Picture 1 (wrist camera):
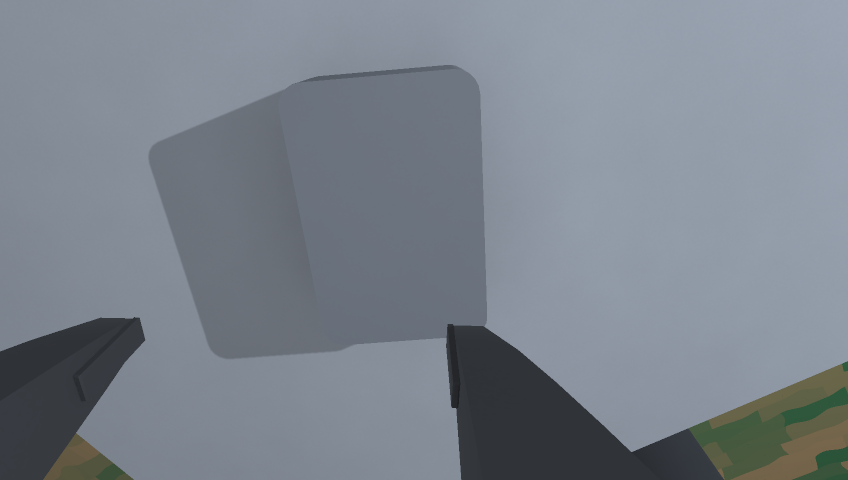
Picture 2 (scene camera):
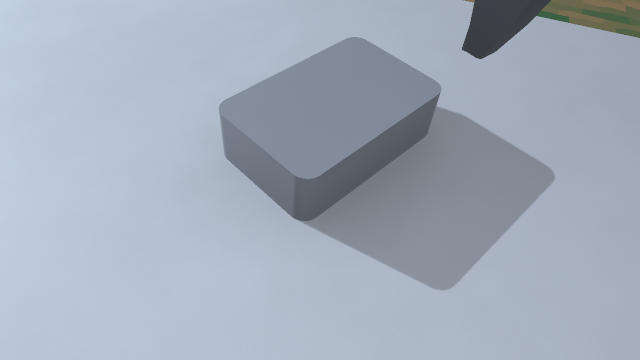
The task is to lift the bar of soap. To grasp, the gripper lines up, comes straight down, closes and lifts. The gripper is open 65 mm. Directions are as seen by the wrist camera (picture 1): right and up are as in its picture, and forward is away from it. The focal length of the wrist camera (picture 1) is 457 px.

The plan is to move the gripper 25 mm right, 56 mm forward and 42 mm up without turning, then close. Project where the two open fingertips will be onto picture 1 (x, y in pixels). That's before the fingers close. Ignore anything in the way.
(319, 171) and (512, 177)

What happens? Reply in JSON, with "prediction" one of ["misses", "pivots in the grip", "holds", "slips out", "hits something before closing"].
{"prediction": "hits something before closing"}
